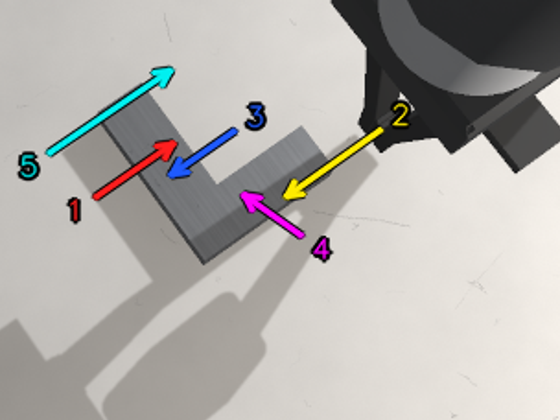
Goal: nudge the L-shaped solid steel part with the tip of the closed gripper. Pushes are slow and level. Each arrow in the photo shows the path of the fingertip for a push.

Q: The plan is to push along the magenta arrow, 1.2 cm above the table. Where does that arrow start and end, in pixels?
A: From (301, 235) to (244, 195)

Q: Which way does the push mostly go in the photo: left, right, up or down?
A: left

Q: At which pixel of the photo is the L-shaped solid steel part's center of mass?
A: (209, 176)

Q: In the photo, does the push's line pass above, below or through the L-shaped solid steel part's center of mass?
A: Through it

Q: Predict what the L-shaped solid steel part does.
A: It slides along with almost no turn.
